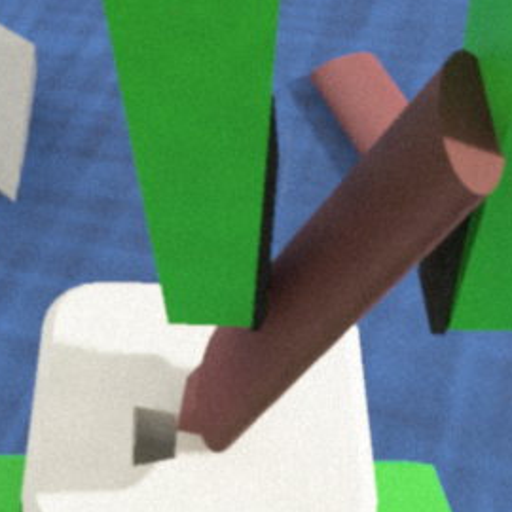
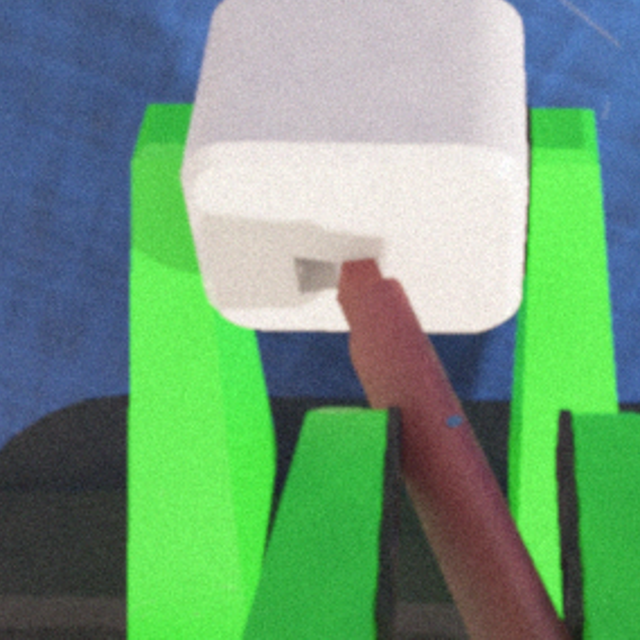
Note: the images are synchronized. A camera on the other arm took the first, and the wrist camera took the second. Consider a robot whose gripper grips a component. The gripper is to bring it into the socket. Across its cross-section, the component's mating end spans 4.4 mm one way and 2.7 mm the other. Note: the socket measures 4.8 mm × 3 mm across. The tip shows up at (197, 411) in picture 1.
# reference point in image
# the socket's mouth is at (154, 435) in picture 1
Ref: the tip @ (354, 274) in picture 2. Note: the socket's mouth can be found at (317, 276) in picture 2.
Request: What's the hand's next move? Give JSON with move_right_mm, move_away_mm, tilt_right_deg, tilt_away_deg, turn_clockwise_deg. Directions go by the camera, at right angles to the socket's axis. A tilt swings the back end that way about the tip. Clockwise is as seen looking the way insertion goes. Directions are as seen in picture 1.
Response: {"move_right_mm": -3.0, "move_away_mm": -1.4, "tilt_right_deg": -25, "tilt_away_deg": 2, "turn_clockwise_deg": -9}
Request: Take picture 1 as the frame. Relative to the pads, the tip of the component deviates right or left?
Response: left
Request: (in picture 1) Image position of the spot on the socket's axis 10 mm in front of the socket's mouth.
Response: (153, 352)
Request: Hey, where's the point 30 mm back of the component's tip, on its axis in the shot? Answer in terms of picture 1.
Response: (437, 154)
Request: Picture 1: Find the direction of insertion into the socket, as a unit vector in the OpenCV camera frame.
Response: [-0.01, 0.72, 0.69]
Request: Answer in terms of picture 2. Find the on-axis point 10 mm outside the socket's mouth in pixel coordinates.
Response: (304, 399)
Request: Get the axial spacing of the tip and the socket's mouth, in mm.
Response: 0.7 mm
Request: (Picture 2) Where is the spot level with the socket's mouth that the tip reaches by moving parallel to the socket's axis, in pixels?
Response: (355, 265)
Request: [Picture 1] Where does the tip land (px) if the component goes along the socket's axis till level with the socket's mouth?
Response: (196, 417)
